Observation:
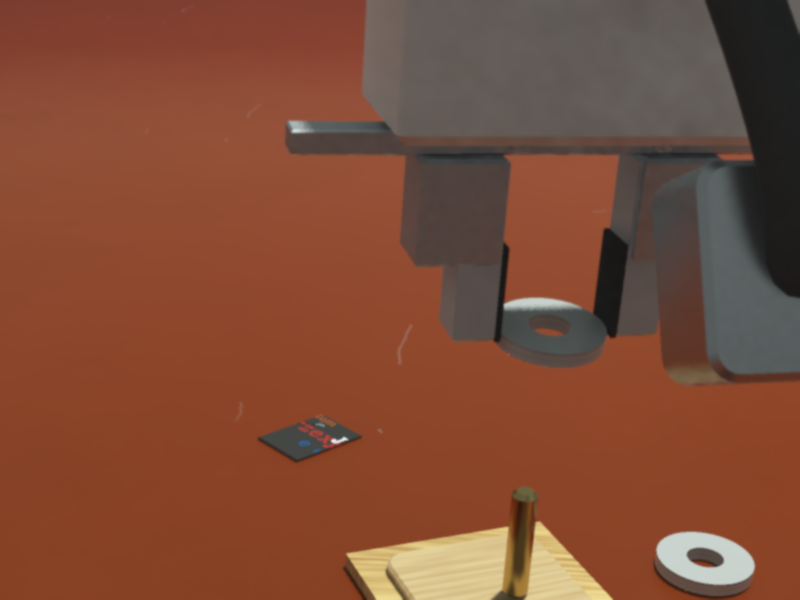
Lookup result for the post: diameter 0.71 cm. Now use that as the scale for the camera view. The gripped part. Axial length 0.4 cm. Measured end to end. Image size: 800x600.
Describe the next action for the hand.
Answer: Swing the gripped part's tail end 3° to the left and 6° away from the viewer, pivoting on its bottom. Move the gripped part 1.4 mm to the left and 3.3 mm away from the viewer. Then slide it straight on.
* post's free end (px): (525, 491)
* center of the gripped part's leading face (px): (547, 339)
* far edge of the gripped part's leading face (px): (550, 313)
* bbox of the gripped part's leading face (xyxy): [491, 312, 603, 368]
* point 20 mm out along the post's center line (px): (533, 423)
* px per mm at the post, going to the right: 3.8
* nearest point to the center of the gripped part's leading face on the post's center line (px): (542, 333)
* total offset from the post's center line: 3.5 mm
